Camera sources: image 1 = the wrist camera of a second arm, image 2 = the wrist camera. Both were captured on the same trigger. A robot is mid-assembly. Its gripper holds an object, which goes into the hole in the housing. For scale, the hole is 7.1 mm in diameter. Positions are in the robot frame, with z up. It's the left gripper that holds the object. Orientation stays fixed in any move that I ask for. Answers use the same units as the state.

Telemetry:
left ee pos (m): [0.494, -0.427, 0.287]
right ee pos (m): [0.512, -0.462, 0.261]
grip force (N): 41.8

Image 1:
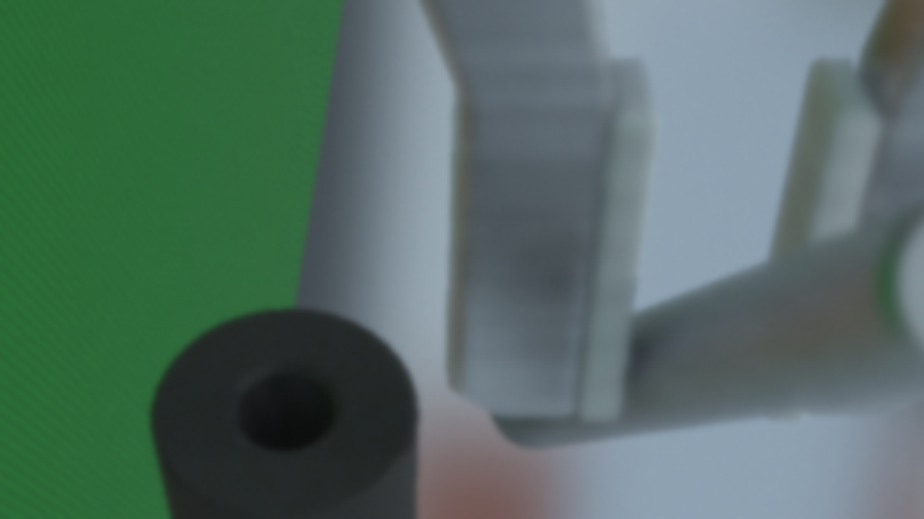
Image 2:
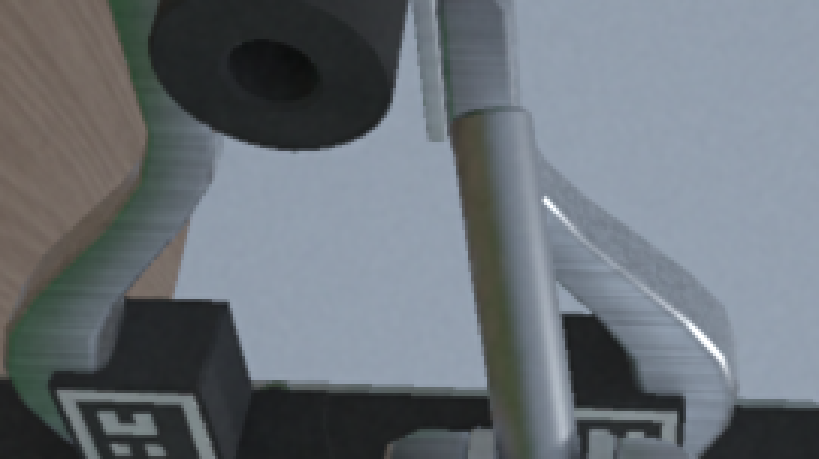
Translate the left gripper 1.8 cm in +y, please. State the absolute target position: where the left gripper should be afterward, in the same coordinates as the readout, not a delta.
[0.494, -0.409, 0.287]
